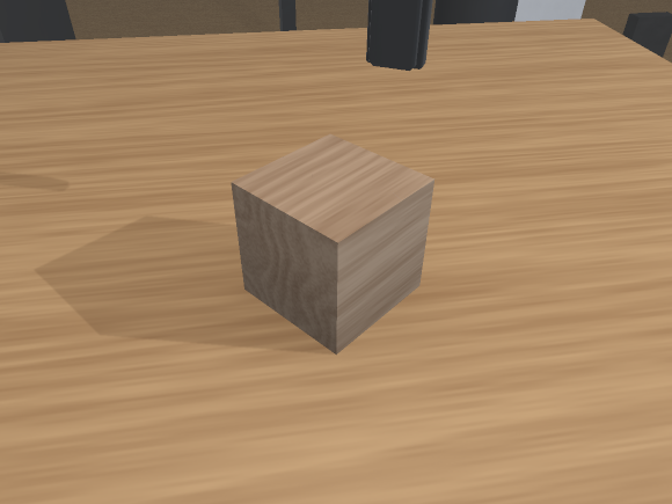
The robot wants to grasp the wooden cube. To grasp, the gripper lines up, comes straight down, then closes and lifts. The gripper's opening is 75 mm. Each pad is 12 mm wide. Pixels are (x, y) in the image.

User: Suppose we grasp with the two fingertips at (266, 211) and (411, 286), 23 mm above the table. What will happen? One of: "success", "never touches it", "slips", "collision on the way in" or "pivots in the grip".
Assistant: success
